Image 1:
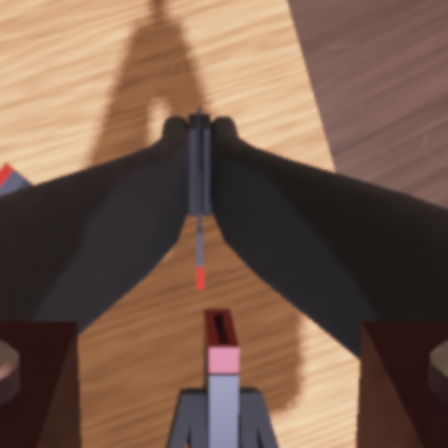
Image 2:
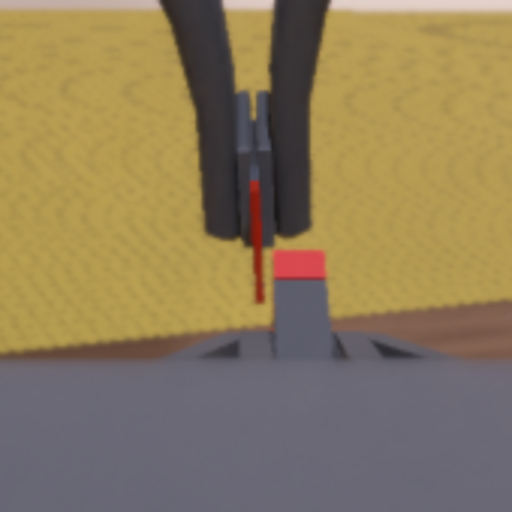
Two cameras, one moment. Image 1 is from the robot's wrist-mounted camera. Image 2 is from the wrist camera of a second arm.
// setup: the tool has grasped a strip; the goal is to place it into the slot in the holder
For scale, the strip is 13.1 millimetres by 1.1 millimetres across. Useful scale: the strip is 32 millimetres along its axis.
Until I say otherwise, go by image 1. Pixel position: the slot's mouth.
[220, 327]
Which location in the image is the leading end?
[199, 283]
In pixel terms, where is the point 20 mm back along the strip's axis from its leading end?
[199, 174]
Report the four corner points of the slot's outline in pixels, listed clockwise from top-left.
[213, 312], [221, 312], [228, 343], [219, 343]
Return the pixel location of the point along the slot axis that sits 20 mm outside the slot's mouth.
[221, 225]
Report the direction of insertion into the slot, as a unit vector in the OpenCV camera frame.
[0.00, 0.97, 0.25]
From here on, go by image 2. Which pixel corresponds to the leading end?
[257, 248]
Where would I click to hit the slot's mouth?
[296, 319]
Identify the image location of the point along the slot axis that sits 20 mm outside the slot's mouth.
[291, 221]
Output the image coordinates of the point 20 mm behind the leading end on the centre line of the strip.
[257, 194]
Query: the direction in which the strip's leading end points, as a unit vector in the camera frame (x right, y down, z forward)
[-0.01, 0.39, -0.92]
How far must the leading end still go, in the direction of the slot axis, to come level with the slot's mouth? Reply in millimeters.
9.8 mm
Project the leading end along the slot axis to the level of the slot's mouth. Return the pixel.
[258, 298]
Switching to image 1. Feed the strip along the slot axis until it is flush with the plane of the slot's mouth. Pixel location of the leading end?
[199, 333]
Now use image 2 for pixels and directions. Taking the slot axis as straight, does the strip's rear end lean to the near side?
no
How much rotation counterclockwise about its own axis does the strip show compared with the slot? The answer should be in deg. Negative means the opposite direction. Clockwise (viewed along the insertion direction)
-3
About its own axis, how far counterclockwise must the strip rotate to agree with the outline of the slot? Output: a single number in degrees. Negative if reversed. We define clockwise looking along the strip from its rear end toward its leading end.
3
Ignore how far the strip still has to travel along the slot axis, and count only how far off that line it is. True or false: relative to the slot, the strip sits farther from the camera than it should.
False
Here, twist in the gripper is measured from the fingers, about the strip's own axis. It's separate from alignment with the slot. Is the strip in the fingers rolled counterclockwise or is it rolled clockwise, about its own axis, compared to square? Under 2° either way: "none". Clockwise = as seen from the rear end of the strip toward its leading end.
none
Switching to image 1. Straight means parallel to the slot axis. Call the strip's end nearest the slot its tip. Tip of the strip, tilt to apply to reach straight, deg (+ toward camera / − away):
-13°
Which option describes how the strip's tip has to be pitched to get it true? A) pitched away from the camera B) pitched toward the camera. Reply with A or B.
A
